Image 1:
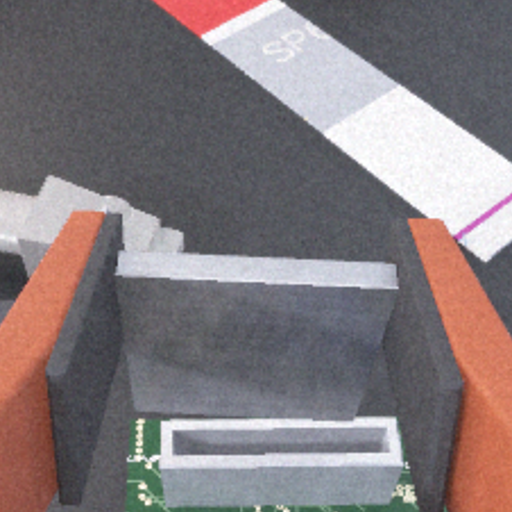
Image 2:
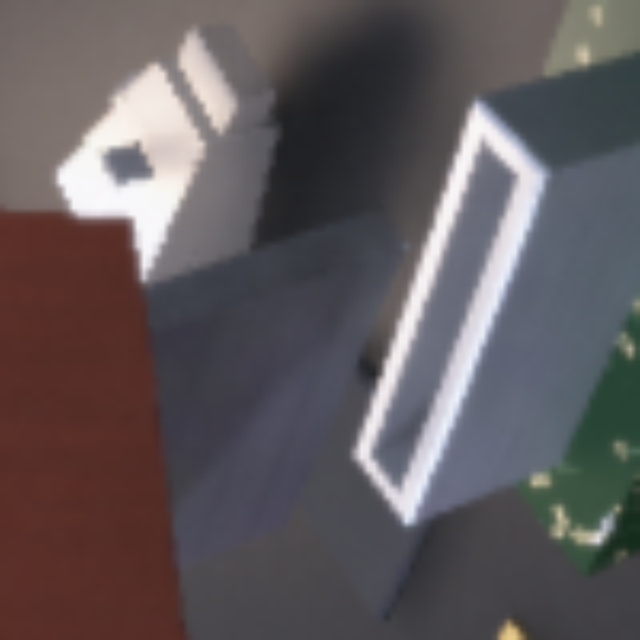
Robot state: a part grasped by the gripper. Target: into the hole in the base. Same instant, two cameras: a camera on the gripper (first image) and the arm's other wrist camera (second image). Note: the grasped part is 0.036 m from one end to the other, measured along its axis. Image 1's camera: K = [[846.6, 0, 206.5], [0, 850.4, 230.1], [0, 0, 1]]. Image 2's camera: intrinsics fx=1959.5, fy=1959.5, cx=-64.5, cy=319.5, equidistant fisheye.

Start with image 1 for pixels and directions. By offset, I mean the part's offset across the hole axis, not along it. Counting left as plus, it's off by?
5.8 mm
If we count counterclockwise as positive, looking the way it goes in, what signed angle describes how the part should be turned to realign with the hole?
3°
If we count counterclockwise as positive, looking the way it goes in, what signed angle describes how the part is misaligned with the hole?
-3°
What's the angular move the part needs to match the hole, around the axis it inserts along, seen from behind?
3 degrees counterclockwise
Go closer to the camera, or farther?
Closer.
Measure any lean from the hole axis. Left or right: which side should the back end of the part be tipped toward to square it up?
Left
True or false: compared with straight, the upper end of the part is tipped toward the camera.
True
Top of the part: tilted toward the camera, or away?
Toward
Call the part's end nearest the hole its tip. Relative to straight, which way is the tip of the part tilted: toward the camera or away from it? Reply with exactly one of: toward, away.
away
